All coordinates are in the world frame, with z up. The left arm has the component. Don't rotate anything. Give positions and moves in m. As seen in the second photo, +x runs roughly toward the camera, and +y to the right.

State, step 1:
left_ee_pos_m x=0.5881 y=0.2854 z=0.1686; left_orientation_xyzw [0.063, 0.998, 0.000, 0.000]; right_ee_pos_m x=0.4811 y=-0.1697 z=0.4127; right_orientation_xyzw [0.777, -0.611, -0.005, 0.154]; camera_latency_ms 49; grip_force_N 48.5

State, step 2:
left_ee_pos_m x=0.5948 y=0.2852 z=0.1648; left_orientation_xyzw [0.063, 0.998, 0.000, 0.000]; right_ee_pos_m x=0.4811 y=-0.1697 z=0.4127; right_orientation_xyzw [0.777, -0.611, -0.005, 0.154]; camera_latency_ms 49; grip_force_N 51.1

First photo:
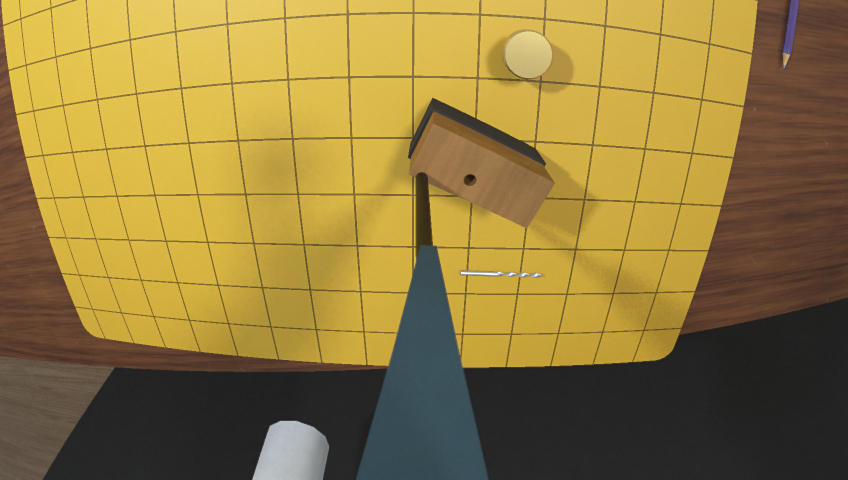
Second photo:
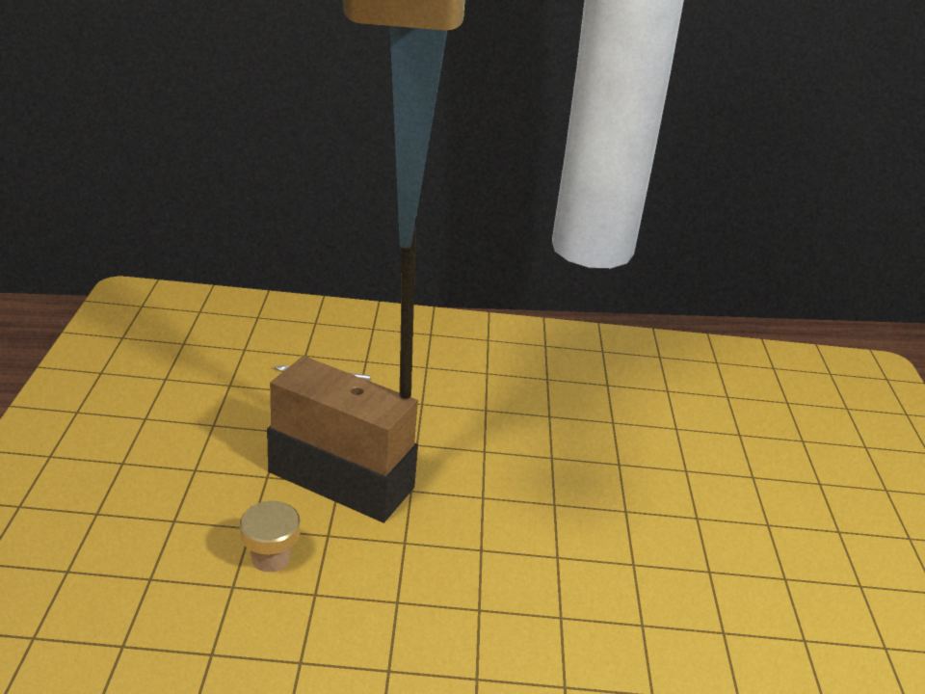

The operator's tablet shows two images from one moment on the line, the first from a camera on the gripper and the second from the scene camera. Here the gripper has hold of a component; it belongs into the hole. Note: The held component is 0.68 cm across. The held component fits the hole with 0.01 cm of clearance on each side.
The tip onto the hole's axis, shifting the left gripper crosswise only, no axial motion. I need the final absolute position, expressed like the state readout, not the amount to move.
x=0.5900 y=0.2587 z=0.1648

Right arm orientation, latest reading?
[0.777, -0.611, -0.005, 0.154]
